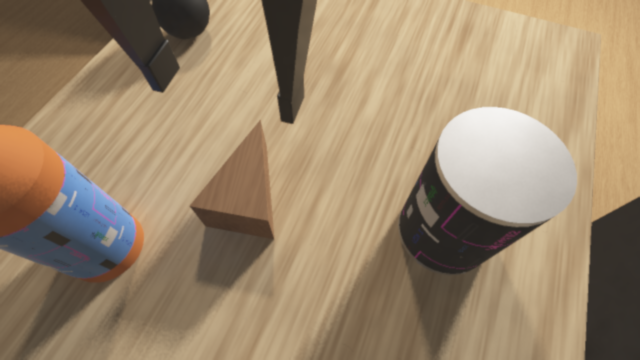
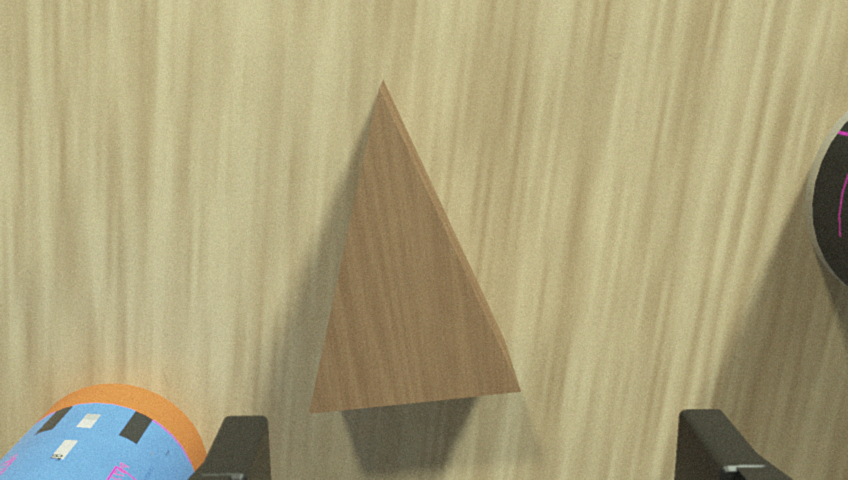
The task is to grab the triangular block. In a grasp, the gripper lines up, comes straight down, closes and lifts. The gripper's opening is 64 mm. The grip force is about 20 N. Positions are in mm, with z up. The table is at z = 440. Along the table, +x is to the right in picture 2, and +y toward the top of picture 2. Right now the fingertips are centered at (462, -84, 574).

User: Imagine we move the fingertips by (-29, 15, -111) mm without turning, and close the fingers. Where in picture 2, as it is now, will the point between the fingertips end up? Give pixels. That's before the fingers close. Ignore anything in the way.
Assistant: (340, 223)

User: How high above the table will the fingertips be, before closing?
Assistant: 23 mm

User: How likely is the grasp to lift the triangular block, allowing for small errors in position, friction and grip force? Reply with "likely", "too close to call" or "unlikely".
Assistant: too close to call

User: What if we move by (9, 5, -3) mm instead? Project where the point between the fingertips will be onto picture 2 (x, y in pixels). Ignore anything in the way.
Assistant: (526, 429)
